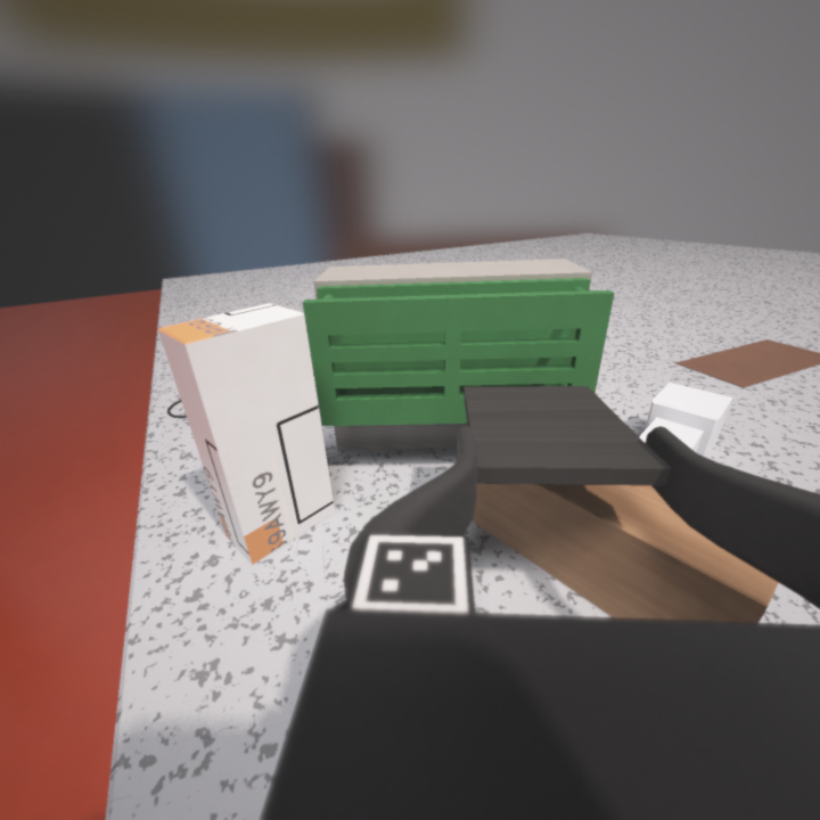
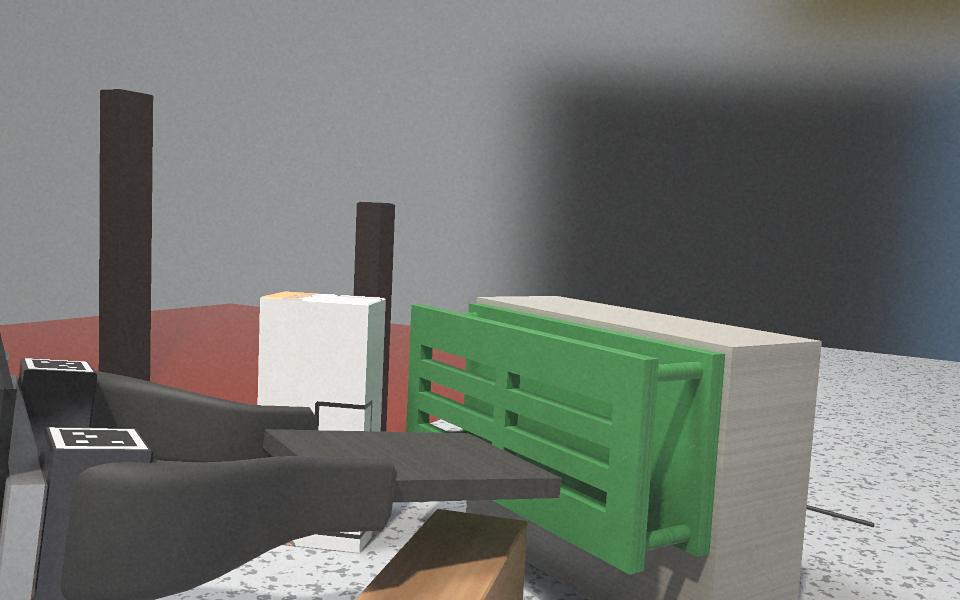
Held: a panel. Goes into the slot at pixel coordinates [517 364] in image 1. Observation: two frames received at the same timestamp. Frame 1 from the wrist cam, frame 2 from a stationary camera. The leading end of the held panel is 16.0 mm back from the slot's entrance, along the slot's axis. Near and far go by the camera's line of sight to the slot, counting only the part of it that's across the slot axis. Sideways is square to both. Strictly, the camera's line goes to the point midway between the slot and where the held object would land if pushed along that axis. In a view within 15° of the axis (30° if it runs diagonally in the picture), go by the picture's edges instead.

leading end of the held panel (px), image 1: (524,392)
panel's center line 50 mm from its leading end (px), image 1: (554,446)
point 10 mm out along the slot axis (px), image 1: (522,373)
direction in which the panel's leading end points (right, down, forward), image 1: [0.07, -0.37, 0.93]
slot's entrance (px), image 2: (552,436)
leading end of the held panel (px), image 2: (510,462)
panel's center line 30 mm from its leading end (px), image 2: (422,463)
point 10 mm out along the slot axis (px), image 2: (527,440)
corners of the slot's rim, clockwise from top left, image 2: (505,409), (609,448), (608,469), (504,427)
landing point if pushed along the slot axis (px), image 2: (552,456)
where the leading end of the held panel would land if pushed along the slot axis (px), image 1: (516,377)
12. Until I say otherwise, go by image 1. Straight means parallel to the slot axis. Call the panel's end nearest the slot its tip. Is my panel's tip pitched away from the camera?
Yes.
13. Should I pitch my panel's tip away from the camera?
No.
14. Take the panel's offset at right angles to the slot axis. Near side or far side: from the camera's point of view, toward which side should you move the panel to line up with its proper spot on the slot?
Near side
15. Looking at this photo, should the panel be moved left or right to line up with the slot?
It should be moved right.
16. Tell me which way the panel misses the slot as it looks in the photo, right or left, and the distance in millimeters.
Left, 2.9 millimeters
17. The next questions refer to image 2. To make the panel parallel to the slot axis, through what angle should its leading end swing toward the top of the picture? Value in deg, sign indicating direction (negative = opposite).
+7
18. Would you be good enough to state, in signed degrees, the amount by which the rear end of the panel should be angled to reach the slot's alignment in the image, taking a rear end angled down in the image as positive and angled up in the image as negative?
+7°
